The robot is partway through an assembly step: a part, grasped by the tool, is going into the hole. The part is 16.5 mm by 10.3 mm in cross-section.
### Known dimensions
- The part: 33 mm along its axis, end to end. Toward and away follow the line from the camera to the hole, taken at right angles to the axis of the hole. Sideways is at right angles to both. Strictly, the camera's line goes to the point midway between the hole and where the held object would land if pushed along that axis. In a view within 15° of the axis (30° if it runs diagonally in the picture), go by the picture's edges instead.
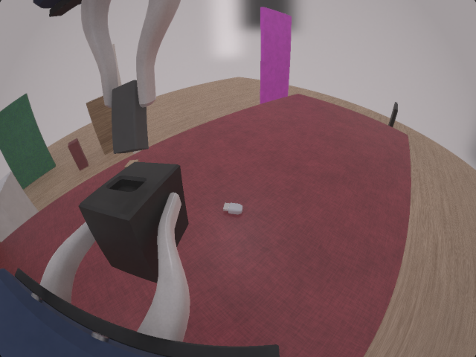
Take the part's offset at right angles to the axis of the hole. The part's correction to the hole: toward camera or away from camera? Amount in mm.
Toward camera, 2.7 mm.

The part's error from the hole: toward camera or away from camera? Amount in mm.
Away from camera, 2.7 mm.

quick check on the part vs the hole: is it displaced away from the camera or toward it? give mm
away from the camera, 2.7 mm

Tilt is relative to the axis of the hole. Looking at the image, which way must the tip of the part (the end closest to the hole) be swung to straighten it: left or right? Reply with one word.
right

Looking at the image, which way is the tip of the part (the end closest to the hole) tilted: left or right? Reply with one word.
left

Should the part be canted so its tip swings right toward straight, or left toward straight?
Right

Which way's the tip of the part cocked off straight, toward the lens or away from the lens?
Toward

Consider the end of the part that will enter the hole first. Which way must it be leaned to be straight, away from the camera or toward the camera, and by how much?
Away from the camera, 19°

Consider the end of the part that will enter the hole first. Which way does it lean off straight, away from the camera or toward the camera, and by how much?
Toward the camera, 19°

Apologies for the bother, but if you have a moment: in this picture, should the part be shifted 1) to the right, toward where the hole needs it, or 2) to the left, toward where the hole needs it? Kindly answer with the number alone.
2
